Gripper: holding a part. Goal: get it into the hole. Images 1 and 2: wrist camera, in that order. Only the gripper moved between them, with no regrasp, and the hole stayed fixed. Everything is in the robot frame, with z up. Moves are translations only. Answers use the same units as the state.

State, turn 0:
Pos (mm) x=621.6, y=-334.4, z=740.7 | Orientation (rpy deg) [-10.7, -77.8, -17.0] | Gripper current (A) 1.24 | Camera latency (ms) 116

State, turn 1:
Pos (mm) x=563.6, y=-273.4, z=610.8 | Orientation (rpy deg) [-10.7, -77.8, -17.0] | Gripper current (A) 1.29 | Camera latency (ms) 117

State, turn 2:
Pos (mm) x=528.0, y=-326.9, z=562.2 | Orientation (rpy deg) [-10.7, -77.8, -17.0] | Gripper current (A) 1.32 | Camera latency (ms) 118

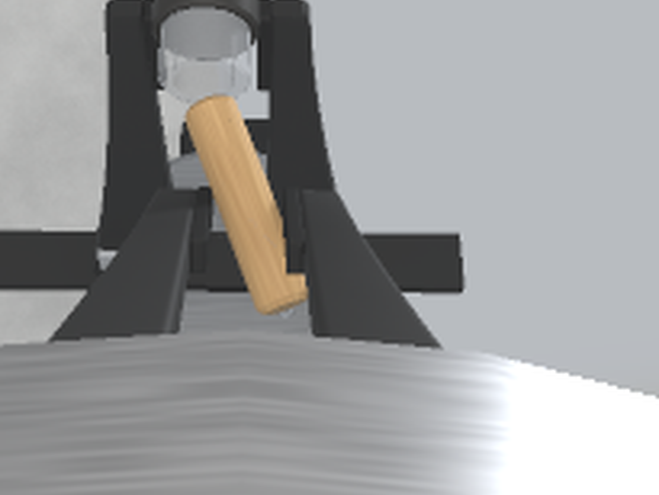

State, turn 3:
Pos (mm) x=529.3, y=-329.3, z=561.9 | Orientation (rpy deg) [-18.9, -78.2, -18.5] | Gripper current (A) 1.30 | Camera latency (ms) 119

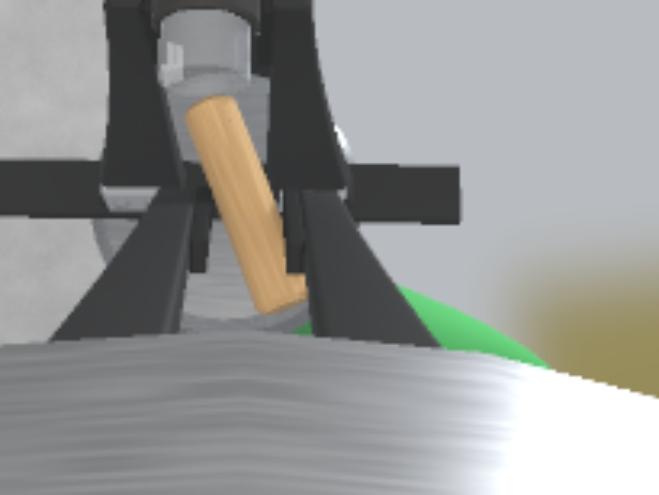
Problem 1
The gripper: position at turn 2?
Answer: x=528.0, y=-326.9, z=562.2
